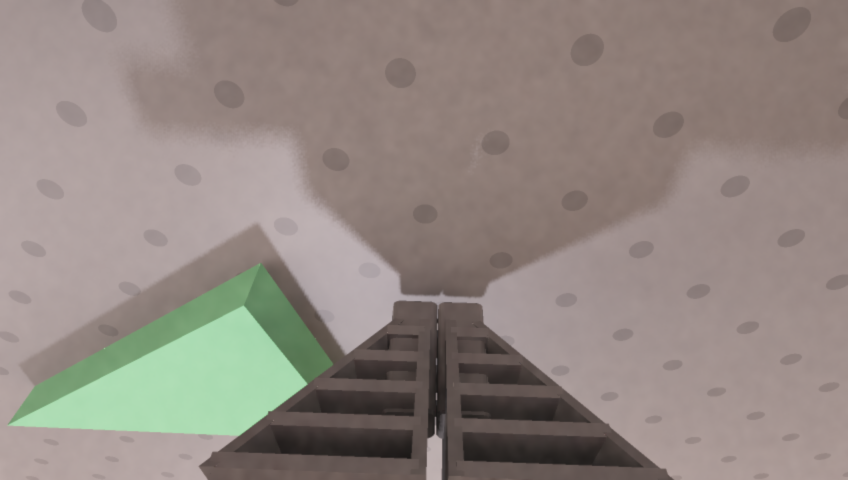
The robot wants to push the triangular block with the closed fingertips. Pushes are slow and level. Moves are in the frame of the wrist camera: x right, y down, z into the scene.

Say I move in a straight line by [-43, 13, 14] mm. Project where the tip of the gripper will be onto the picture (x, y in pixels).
[272, 358]

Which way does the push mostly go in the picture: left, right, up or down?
left

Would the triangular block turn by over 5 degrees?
No

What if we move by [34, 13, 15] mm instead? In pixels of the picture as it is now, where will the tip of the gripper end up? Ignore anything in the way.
[563, 355]
